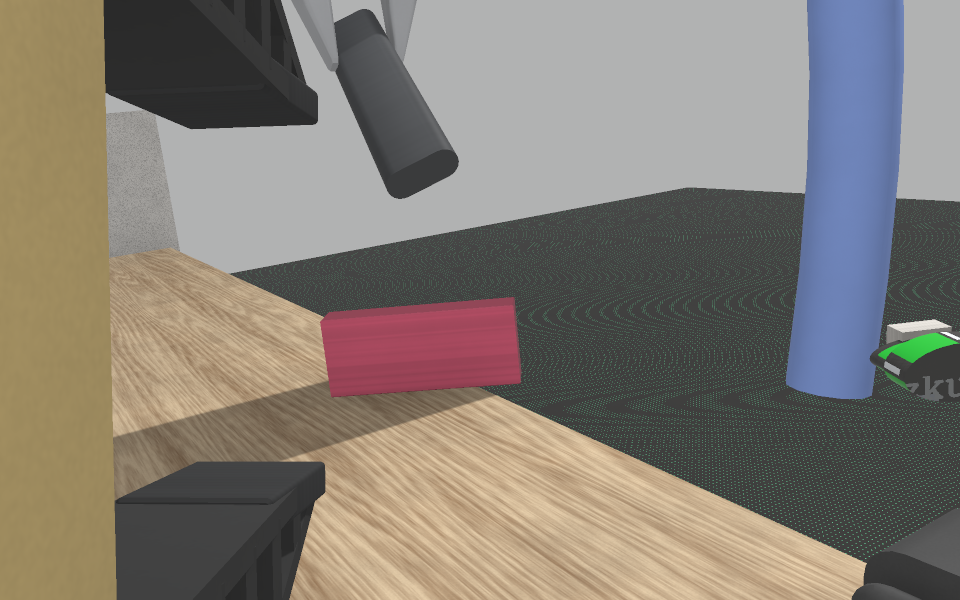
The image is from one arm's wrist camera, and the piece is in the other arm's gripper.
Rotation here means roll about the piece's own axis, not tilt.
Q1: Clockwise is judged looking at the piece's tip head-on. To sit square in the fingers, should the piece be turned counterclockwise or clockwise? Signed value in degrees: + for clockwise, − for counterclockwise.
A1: 30

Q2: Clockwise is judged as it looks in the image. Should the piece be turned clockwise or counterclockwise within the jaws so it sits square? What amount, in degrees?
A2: clockwise, 30 degrees

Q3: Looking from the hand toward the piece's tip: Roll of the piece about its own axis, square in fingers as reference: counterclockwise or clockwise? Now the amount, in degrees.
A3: clockwise, 30 degrees
